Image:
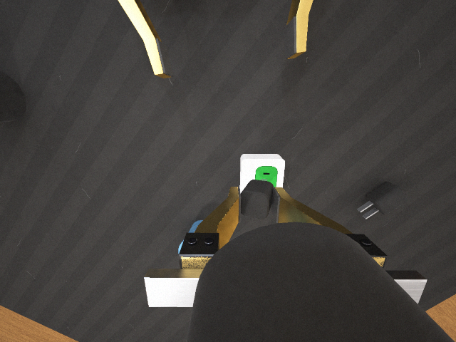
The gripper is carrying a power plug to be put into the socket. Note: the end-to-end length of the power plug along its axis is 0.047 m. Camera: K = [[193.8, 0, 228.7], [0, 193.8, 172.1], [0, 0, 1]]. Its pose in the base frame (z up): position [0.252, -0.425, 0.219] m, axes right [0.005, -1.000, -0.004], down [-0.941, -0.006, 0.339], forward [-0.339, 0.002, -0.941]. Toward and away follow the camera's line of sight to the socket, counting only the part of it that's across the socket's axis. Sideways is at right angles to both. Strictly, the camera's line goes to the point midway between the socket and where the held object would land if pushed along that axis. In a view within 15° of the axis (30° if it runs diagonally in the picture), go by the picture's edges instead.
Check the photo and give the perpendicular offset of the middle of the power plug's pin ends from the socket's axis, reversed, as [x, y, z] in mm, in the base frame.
[1.9, -4.2, 0.0]

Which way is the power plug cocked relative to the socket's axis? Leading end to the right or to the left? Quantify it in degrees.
Right, 17.4°

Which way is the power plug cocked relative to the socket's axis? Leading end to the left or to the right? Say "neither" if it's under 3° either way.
Right

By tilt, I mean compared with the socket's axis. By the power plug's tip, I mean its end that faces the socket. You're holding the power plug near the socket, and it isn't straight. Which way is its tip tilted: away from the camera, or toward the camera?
away

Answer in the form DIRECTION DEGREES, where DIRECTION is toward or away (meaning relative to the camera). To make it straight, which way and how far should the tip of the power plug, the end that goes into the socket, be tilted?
toward 9.8

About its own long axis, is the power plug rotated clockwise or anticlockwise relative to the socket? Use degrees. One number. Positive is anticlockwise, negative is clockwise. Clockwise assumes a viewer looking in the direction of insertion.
0.0

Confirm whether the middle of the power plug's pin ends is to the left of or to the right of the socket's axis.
Left

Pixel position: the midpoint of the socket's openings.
(266, 179)

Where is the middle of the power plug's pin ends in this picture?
(263, 185)

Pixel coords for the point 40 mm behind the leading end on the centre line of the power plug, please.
(255, 201)

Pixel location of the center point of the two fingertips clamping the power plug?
(255, 198)

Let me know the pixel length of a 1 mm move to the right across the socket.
0.9

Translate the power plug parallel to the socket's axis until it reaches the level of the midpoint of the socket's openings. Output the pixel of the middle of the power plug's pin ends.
(262, 180)

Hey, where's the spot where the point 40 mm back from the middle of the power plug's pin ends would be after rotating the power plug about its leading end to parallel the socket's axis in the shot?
(271, 204)
